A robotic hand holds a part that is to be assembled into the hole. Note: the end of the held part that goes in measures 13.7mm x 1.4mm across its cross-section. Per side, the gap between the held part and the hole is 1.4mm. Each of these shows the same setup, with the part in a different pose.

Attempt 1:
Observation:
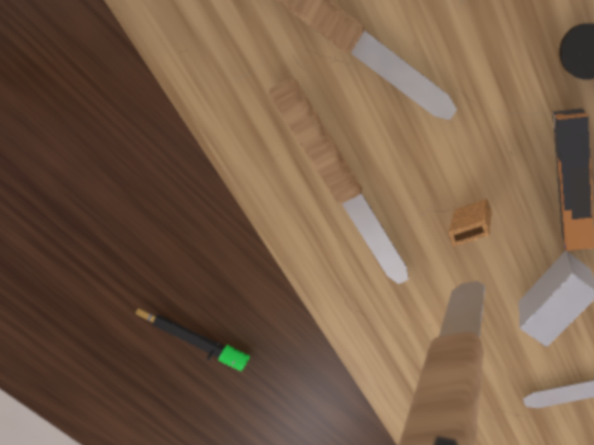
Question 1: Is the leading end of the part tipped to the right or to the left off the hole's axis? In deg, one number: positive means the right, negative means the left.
1
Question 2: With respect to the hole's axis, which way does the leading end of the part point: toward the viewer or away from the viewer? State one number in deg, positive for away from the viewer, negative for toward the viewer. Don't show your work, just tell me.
7
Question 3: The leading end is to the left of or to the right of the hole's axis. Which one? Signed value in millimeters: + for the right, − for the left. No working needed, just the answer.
4.1
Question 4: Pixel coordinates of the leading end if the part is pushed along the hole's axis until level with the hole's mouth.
(477, 231)

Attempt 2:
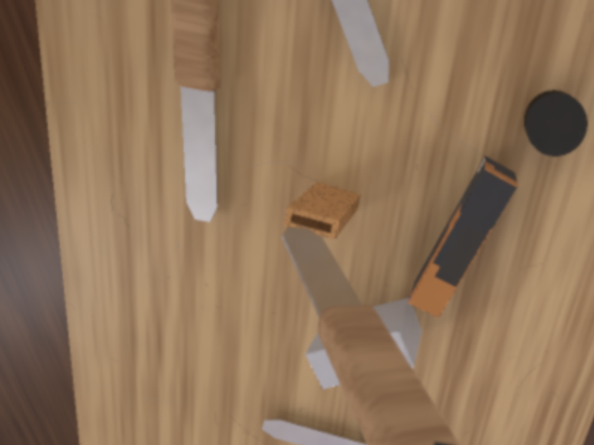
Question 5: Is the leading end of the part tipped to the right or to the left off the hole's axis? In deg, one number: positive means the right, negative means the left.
-29
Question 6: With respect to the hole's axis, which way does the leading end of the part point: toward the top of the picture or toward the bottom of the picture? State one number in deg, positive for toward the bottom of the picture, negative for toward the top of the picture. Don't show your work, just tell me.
-8
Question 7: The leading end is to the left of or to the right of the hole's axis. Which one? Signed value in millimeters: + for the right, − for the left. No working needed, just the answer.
2.1
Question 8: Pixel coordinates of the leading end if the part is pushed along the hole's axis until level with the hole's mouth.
(314, 210)

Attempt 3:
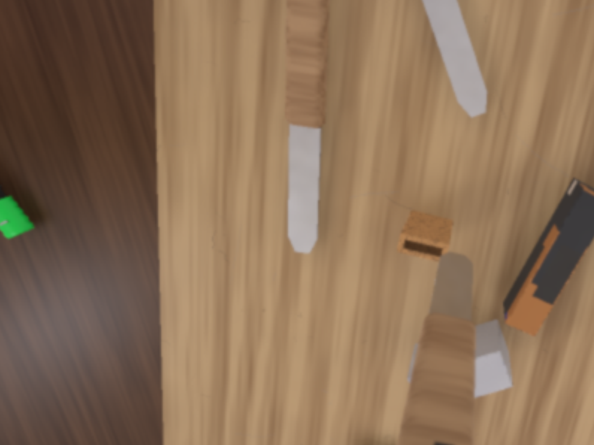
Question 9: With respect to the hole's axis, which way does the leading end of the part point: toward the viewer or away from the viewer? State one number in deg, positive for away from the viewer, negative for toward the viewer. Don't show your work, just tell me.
-3
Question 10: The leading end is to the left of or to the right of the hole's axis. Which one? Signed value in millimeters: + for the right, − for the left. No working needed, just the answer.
14.5
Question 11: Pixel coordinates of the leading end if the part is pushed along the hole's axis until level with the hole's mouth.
(457, 249)

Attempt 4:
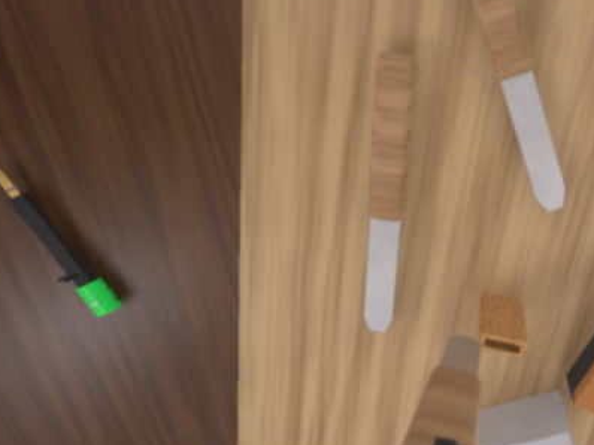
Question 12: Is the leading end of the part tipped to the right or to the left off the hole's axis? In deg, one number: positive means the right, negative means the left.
1
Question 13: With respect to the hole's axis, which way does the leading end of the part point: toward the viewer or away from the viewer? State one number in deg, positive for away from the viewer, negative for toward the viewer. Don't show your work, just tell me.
18
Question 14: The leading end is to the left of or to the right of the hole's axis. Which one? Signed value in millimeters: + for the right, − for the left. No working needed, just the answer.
-15.9
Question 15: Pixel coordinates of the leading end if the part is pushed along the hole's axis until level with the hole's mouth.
(466, 336)

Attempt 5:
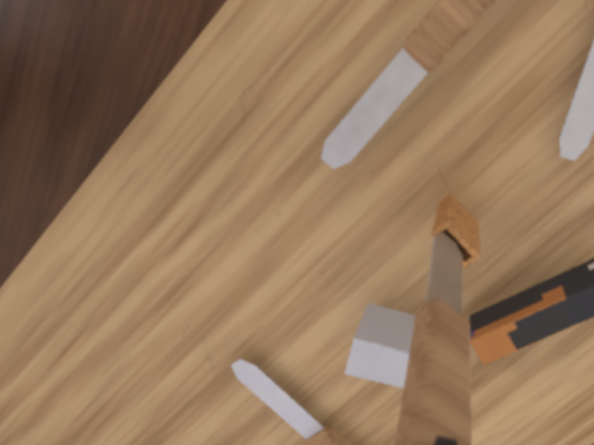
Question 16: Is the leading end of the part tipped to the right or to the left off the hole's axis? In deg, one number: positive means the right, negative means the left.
-1
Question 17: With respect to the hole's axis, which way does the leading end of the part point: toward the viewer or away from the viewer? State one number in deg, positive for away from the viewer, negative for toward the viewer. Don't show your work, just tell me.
-1
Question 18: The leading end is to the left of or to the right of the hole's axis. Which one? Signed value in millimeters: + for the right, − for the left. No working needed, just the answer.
-3.1
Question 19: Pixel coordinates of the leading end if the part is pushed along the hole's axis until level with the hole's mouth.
(449, 237)

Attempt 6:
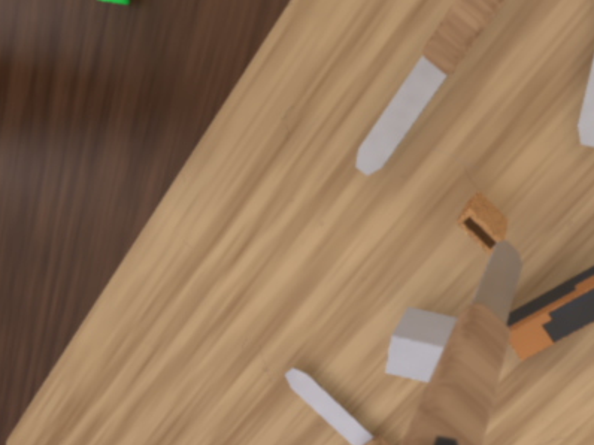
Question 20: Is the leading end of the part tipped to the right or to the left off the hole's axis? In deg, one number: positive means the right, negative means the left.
4
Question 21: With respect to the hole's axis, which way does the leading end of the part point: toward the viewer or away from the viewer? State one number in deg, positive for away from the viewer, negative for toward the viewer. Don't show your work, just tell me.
-7
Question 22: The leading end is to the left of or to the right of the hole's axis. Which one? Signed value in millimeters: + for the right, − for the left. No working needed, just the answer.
14.3
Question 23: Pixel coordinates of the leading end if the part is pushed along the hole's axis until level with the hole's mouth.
(512, 240)

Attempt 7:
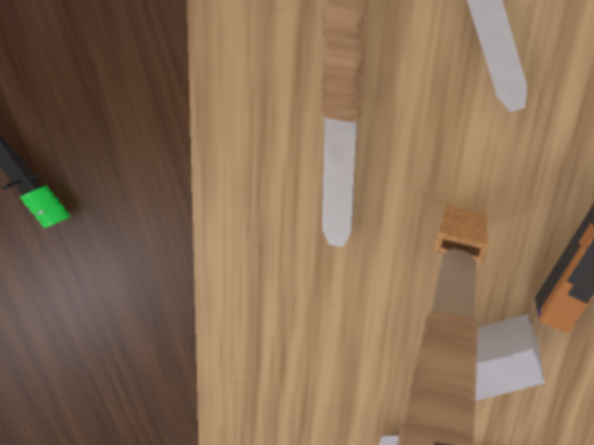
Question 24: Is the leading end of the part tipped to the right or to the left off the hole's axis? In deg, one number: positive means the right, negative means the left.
0
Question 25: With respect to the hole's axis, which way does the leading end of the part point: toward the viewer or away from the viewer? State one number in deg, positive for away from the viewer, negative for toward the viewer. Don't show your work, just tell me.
0
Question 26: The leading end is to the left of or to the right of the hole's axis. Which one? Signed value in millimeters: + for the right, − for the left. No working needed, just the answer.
0.0
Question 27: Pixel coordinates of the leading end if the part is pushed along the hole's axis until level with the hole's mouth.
(461, 248)

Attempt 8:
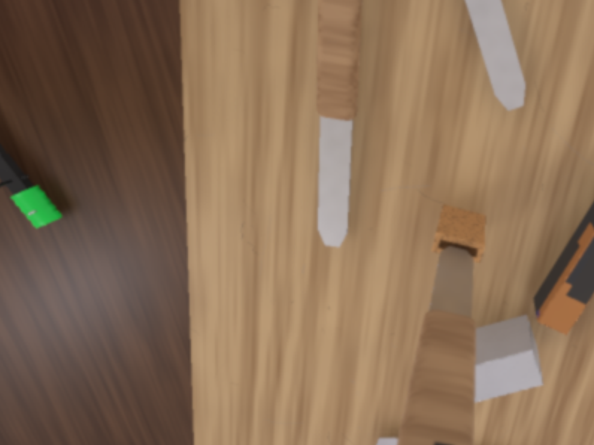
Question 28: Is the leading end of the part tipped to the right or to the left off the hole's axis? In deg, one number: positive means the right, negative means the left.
0
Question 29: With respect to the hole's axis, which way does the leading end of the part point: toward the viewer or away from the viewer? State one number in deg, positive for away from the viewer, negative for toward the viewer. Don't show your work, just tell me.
0
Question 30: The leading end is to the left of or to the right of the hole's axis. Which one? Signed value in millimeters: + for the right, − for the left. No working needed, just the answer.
-0.3
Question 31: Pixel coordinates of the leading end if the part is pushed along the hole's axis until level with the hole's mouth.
(457, 248)
